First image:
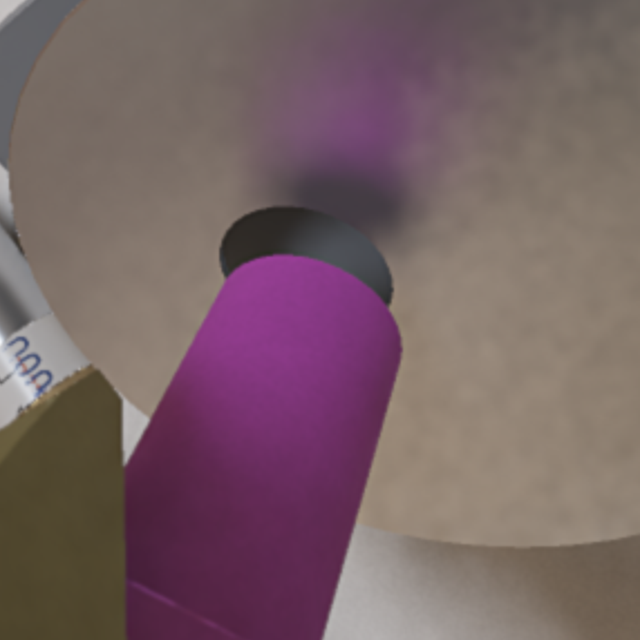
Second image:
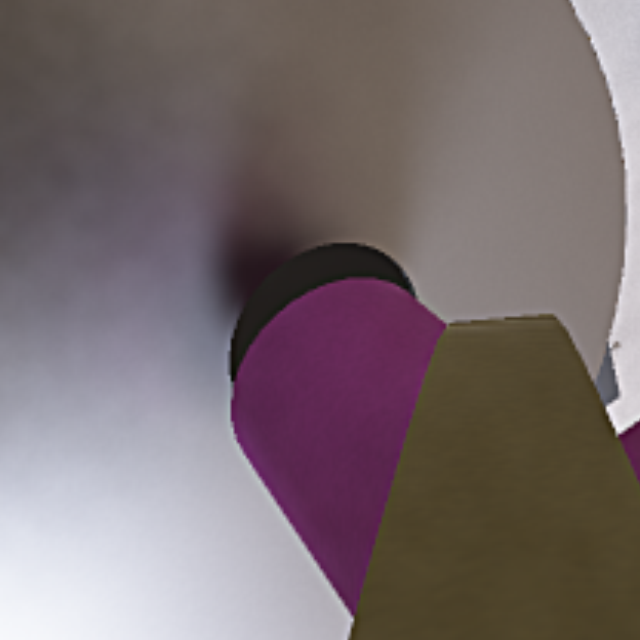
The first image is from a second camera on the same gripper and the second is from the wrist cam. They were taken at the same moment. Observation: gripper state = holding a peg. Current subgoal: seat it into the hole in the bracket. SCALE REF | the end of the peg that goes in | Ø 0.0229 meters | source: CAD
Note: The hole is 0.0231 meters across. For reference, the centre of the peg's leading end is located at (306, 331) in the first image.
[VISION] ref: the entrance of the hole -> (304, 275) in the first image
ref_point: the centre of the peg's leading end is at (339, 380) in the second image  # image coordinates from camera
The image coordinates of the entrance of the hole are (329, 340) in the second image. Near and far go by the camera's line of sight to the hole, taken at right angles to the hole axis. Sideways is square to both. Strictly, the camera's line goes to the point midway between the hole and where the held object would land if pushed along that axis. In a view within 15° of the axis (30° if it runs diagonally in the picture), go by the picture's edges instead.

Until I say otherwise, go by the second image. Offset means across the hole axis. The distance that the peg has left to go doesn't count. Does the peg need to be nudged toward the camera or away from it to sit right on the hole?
Away from it
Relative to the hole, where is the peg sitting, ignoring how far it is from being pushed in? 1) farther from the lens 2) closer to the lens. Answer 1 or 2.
2
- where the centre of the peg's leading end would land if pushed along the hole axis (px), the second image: (302, 346)
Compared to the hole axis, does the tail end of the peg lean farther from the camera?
yes
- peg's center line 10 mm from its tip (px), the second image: (380, 426)
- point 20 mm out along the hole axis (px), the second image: (409, 410)
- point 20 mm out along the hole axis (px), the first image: (259, 398)
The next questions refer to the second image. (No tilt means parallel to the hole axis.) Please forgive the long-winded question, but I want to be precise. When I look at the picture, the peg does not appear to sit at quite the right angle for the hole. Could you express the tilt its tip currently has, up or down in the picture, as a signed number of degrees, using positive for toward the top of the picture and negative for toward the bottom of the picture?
+3°
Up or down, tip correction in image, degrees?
Down 3°
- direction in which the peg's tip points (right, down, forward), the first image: [0.33, -0.51, 0.79]
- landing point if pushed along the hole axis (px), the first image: (326, 272)
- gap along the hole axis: 10.2 mm
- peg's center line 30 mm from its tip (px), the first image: (216, 552)
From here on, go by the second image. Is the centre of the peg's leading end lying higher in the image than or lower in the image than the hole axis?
lower
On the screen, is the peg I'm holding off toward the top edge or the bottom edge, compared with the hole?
bottom
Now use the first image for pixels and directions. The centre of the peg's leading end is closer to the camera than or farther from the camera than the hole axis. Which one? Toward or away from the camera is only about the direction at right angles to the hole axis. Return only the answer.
closer
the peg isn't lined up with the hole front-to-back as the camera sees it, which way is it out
forward, toward the camera
